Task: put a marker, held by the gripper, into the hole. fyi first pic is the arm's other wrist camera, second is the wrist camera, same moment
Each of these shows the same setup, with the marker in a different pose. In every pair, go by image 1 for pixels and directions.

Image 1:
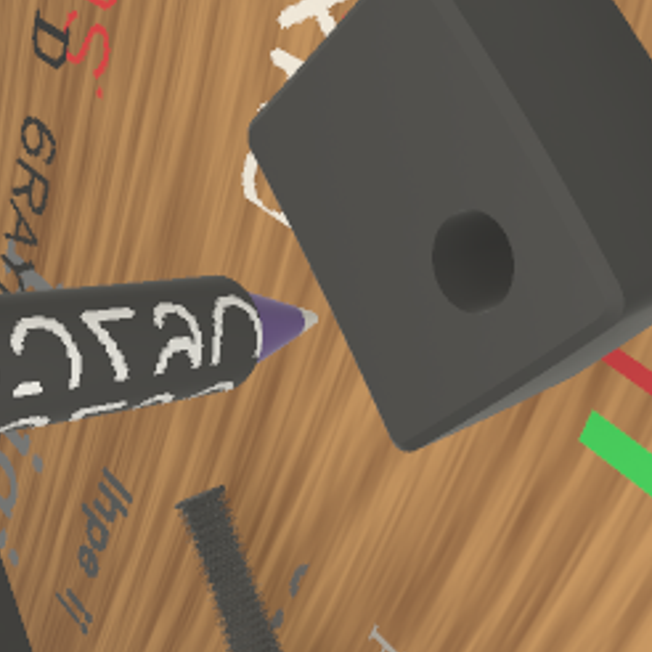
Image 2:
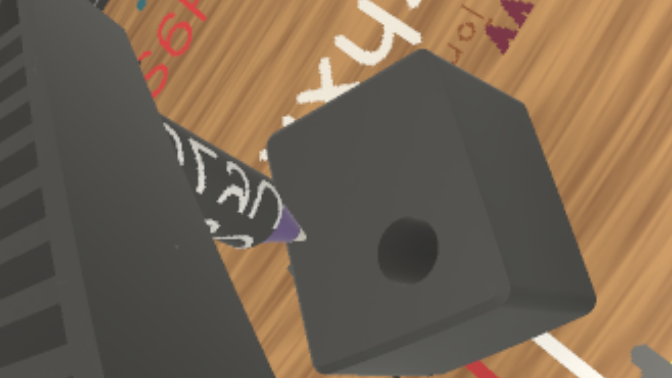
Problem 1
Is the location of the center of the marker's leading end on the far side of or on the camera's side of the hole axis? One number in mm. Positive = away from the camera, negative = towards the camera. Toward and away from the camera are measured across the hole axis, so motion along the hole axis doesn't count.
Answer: 2.0
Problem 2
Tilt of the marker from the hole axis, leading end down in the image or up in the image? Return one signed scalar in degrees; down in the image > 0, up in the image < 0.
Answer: 4
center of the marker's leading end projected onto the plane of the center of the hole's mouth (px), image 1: (461, 272)

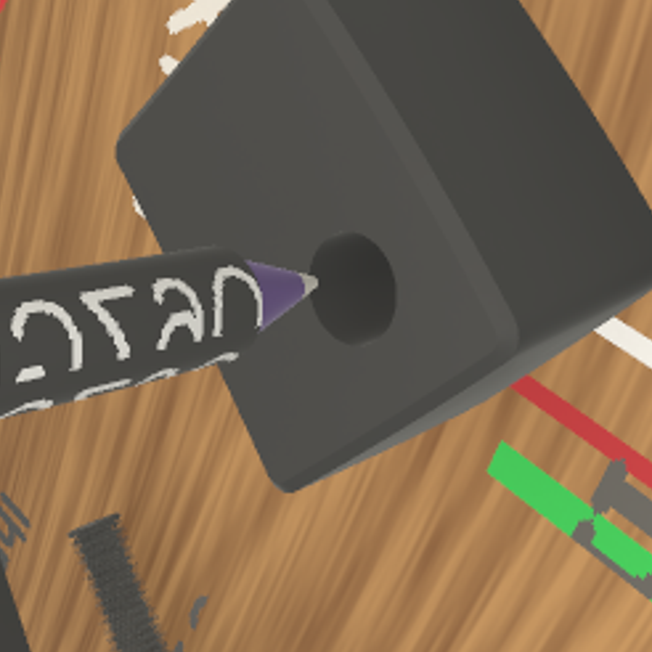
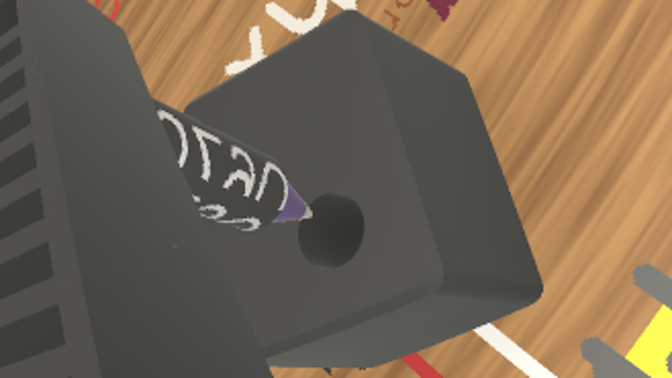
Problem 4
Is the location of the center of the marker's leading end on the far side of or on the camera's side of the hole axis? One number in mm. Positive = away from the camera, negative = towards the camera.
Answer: 0.3
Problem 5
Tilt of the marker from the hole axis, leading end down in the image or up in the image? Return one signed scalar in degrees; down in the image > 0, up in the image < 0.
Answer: 2
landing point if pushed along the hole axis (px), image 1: (345, 273)

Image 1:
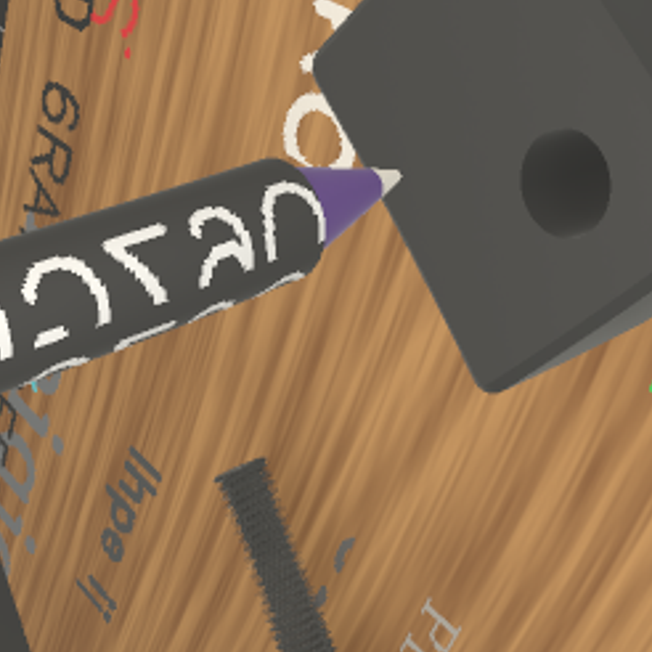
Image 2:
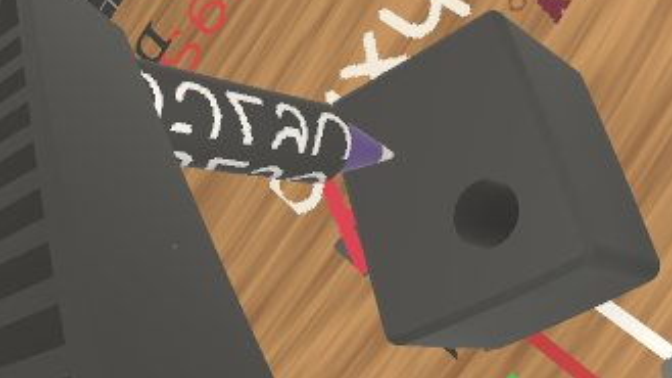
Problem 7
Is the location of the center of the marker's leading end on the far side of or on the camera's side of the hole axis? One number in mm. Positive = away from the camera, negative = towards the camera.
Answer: 2.0
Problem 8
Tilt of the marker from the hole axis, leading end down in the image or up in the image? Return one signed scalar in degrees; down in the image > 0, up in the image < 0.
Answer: -6
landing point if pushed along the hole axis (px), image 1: (542, 145)

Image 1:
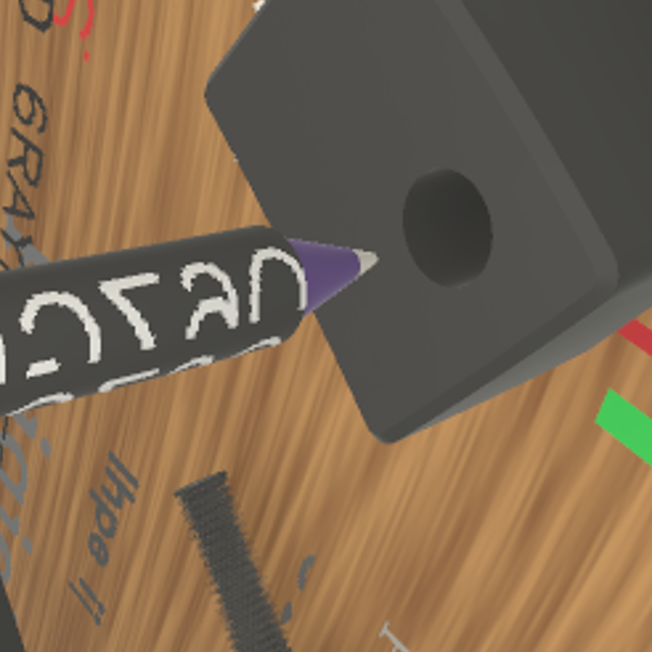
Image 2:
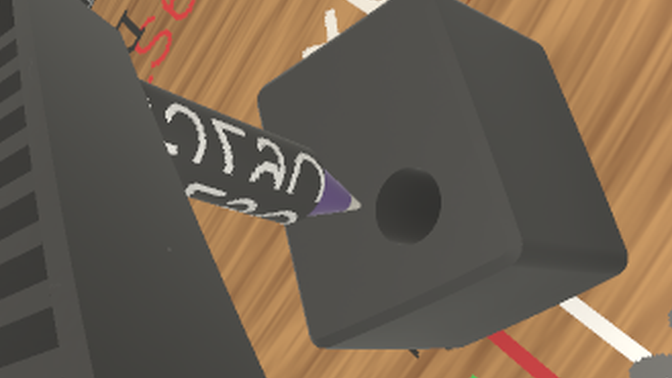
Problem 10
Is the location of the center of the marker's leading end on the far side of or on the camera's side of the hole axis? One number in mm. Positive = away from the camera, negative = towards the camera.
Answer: 2.7
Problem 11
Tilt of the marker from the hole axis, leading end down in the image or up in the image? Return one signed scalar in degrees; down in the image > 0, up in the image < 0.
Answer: 2
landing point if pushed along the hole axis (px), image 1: (430, 240)

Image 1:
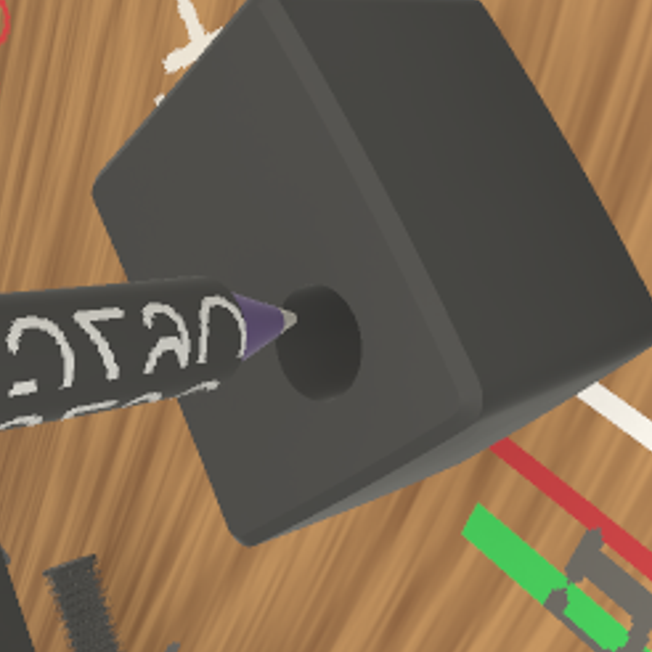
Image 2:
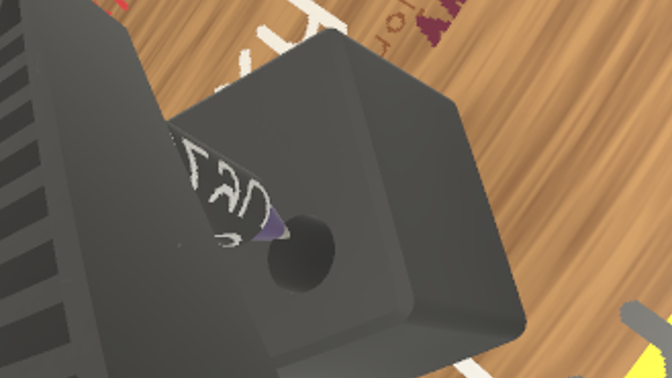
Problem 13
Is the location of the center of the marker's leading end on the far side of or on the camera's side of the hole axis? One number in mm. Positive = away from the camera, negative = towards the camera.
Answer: 2.6
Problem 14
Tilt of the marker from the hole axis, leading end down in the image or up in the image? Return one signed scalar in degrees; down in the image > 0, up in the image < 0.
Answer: 2
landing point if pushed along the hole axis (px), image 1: (294, 318)

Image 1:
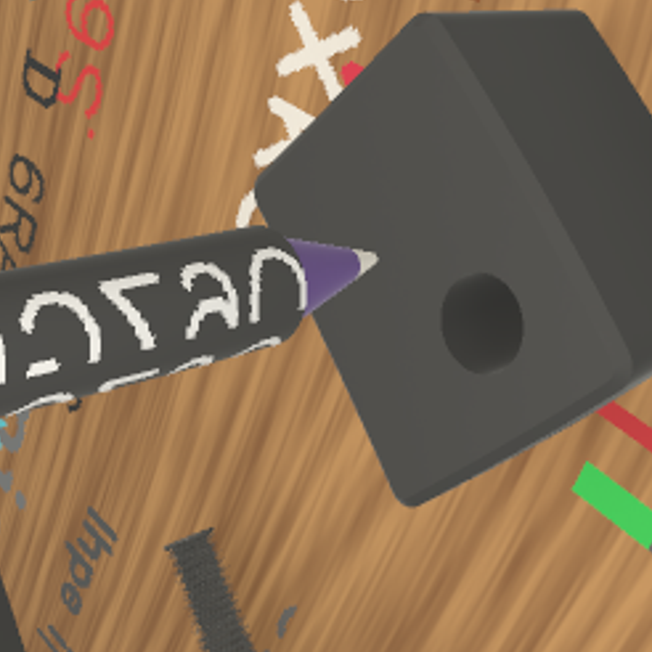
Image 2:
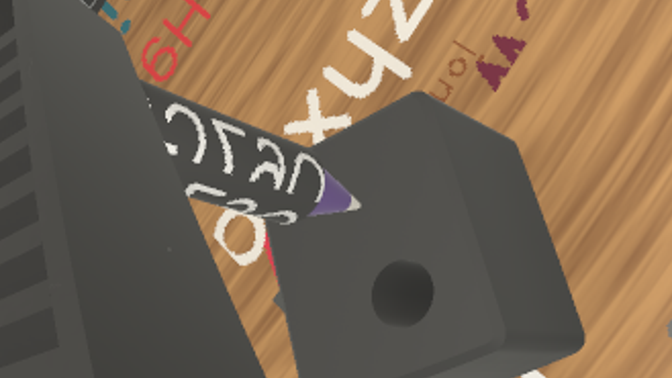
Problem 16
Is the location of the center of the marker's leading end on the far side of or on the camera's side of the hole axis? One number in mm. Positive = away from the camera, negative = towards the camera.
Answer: -8.5
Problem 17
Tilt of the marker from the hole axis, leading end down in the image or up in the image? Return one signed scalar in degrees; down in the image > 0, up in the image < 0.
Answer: 0
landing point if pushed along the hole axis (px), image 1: (511, 221)
